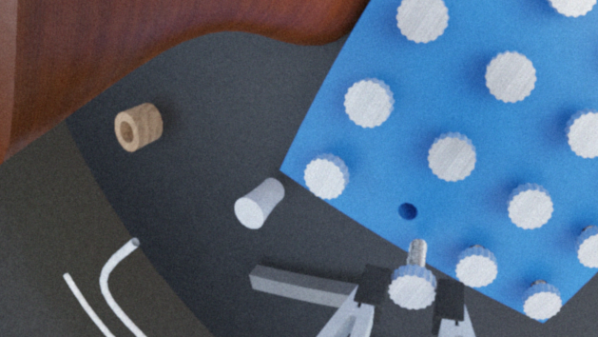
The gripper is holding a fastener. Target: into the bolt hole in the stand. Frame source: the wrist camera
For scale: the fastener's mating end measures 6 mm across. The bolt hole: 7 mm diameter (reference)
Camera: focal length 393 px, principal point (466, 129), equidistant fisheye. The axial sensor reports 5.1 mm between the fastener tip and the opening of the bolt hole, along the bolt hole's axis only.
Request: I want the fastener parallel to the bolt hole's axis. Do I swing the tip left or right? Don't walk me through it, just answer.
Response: right
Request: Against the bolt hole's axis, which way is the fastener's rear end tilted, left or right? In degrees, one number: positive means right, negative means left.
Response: +4
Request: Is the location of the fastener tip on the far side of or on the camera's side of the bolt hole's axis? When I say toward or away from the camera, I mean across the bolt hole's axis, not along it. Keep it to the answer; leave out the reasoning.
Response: far side
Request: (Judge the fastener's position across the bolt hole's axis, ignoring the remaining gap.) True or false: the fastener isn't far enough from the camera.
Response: False
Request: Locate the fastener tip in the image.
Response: (418, 244)
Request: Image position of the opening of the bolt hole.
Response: (407, 212)
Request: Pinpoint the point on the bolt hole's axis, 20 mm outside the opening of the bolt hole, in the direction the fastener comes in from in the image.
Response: (396, 243)
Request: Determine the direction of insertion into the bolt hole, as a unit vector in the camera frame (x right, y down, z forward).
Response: [0.04, -0.30, 0.95]
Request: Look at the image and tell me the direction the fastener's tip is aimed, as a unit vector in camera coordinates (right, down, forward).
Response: [-0.03, -0.33, 0.94]
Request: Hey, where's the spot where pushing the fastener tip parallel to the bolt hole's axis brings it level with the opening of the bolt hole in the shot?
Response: (420, 237)
